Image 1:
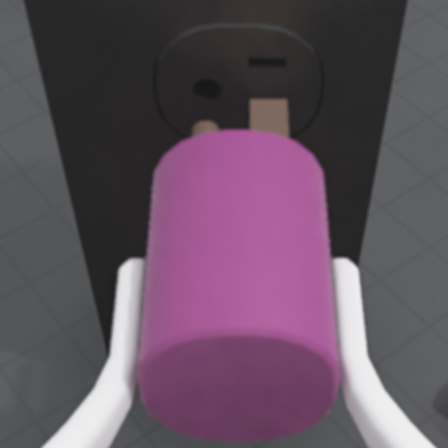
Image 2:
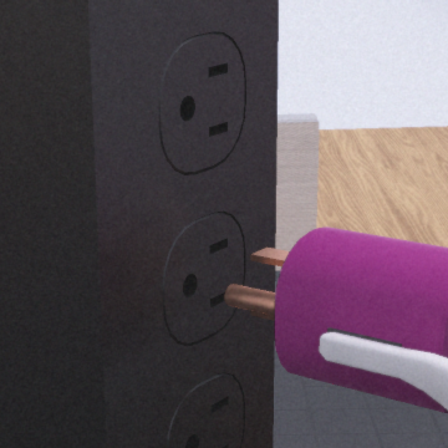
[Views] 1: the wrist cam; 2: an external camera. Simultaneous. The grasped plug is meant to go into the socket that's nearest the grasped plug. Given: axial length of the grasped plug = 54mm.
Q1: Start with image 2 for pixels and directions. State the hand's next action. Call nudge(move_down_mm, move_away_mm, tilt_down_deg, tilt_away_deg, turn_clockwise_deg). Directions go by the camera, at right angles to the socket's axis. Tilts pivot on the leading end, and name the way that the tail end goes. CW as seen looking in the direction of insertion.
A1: nudge(0.0, 0.0, 0, 0, 0)
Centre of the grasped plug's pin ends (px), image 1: (238, 129)
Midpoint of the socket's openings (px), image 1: (238, 90)
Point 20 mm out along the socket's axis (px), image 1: (238, 167)
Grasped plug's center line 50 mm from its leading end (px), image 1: (238, 369)
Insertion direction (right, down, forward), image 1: [0.00, -0.81, 0.59]
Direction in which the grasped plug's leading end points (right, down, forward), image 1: [0.00, -0.81, 0.59]
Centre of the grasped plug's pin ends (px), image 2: (244, 287)
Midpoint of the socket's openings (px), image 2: (205, 278)
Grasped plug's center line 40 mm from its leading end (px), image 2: (409, 322)
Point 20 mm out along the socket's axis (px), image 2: (280, 294)
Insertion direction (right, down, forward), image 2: [-0.76, -0.22, 0.61]
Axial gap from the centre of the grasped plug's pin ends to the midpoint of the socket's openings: 10.5 mm
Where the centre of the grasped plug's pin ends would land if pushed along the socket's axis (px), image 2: (205, 278)
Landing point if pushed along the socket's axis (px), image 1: (238, 90)
